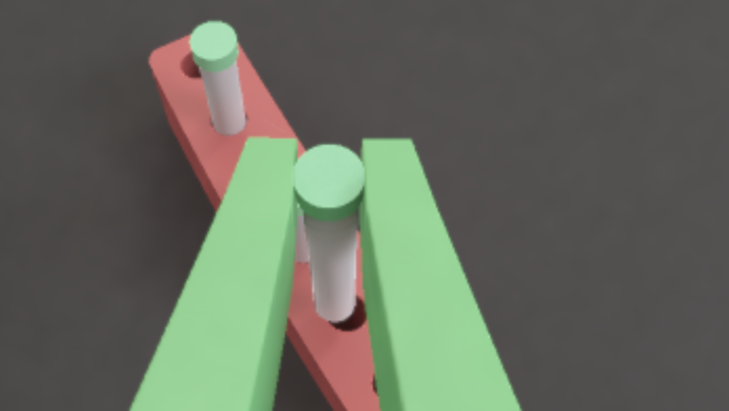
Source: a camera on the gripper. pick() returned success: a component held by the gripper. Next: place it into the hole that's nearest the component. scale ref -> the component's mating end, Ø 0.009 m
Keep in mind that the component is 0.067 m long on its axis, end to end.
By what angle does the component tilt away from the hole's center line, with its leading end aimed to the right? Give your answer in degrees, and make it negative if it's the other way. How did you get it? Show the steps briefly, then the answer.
Leading end at (334, 304)
50 mm back along its center line: (330, 220)
If it were straight, that would be at (337, 227)
The difference has a component of 7.0 px to the left
At about 5.95 px/mm, that's 7.0 / 5.95 = 1.2 mm
Its top leans asin(1.2 / 50) = 1° that way, so its leading end points to the right
Answer: 1
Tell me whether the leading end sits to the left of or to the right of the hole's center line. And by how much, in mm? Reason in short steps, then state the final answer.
Leading end at (334, 304), hole at (346, 312)
Gap along the axis ≈ 9.2 mm
Pushed straight in, it lands at (334, 314)
Its miss has a component of 12.8 px to the left
Scale that way ≈ 4.28 px/mm
Offset = 12.8 / 4.28 = 3.0 mm
Answer: 3.0 mm left
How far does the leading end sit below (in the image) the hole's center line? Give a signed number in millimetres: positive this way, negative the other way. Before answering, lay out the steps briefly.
Leading end at (334, 304), hole at (346, 312)
Gap along the axis ≈ 9.2 mm
Pushed straight in, it lands at (334, 314)
Its miss has a component of 1.7 px toward the bottom of the picture
Scale that way ≈ 3.93 px/mm
Offset = 1.7 / 3.93 = 0.4 mm
Answer: 0.4
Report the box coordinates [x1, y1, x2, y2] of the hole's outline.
[326, 293, 367, 331]
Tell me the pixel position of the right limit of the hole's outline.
(367, 312)
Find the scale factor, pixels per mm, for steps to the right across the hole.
4.3
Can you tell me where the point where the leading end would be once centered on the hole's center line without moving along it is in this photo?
(347, 302)
